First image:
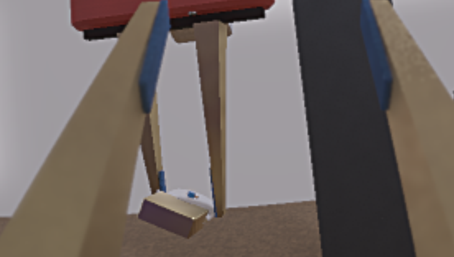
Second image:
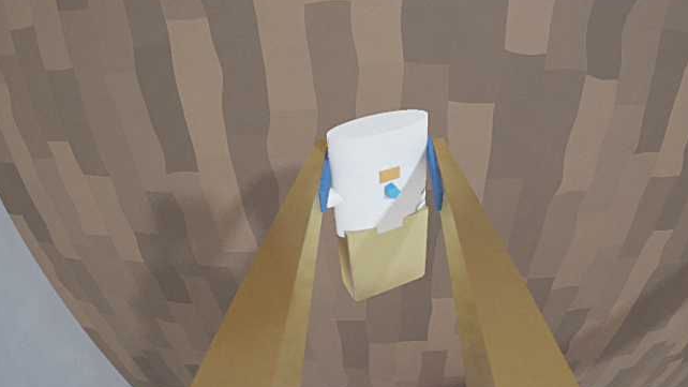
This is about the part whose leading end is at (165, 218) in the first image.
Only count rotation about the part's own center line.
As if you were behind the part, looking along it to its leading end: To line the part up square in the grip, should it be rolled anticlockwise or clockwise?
clockwise
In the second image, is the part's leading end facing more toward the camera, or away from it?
away
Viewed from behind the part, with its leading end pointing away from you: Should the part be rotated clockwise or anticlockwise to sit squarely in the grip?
clockwise
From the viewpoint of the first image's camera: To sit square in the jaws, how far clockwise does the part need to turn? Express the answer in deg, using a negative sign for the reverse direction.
-26
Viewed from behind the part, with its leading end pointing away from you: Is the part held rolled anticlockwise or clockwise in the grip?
anticlockwise
